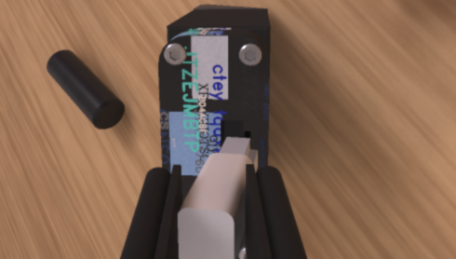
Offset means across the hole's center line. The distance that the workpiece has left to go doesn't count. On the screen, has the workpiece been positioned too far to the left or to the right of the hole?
It has been positioned too far to the right.
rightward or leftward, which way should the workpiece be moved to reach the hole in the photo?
leftward
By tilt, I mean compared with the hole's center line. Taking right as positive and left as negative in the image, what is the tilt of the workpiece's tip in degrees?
6°
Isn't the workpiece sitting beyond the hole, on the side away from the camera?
Yes
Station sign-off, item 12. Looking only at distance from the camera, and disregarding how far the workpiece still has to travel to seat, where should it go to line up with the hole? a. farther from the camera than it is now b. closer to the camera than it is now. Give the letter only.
b
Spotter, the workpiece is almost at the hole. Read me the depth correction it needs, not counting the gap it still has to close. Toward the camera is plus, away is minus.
+2 mm
